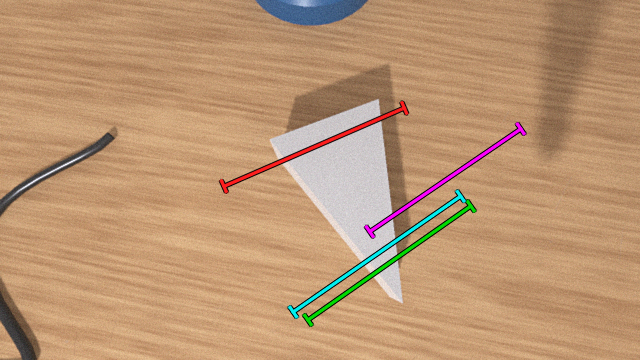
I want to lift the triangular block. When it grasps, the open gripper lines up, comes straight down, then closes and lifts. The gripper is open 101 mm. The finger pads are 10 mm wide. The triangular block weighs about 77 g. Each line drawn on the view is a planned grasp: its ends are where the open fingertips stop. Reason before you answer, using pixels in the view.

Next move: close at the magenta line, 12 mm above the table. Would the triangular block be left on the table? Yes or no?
Open fingertips: (369, 231) and (520, 128)
Way in: a finger hits the triangular block at (367, 218).
Answer: Yes
